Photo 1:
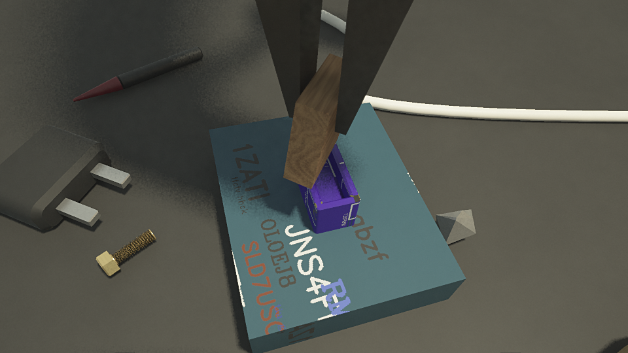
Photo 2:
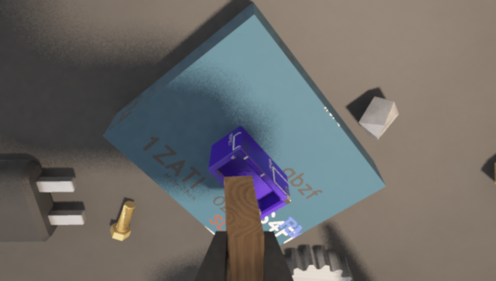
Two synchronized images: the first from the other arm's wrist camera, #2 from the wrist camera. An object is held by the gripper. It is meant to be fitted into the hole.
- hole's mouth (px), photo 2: (250, 186)
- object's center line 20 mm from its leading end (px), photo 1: (321, 117)
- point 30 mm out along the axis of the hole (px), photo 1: (332, 113)
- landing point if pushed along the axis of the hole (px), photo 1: (311, 171)

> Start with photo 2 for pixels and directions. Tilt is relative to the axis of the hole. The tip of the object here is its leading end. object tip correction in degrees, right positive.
5

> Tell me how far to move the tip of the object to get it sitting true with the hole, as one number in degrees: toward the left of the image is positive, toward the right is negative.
-5°
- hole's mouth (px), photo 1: (325, 169)
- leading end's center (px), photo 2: (238, 206)

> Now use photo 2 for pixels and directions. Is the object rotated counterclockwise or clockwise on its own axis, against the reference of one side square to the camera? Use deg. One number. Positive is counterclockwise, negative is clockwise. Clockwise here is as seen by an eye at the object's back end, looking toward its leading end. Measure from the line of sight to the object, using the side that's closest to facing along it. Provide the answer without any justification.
-5
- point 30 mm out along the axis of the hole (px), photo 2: (251, 239)
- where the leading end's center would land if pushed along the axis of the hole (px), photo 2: (238, 192)

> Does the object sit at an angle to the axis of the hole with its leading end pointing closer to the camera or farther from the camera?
farther

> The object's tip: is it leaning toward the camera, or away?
away
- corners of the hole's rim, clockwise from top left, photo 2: (217, 170), (239, 156), (281, 201), (260, 213)
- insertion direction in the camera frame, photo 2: [0.00, -0.51, 0.86]

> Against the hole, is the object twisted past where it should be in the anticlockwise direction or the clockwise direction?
clockwise

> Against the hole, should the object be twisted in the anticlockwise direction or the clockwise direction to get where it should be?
anticlockwise
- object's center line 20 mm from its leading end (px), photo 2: (242, 240)
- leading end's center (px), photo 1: (312, 156)

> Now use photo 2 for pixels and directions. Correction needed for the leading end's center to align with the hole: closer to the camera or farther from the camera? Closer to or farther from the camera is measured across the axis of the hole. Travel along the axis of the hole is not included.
closer

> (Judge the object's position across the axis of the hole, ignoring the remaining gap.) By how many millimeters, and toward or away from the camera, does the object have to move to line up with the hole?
3.4 mm toward the camera.
